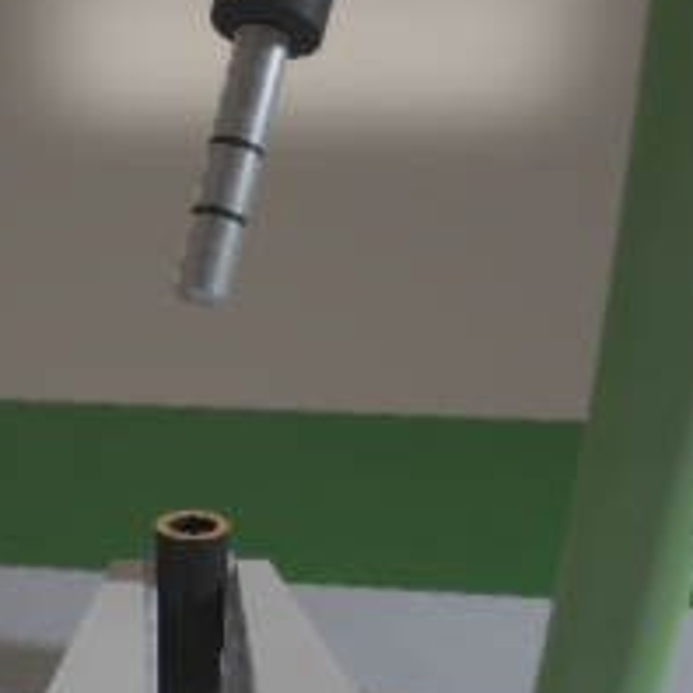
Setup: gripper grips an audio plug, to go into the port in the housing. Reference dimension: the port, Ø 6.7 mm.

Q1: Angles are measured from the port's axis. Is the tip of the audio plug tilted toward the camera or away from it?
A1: toward
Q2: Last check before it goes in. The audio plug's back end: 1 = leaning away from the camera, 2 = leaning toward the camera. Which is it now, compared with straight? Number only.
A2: 1
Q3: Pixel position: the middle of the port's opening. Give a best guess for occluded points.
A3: (192,525)
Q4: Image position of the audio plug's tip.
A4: (197,302)
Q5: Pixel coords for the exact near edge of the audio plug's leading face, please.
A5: (198,299)
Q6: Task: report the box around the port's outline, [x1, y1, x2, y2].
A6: [167, 515, 217, 534]
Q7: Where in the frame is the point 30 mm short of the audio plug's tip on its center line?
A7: (265,30)
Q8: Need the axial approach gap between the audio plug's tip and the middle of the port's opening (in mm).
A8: 28.0 mm
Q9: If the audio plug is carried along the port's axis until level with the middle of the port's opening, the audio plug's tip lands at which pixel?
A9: (192,525)
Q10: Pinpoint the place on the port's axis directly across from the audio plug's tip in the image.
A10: (197,302)
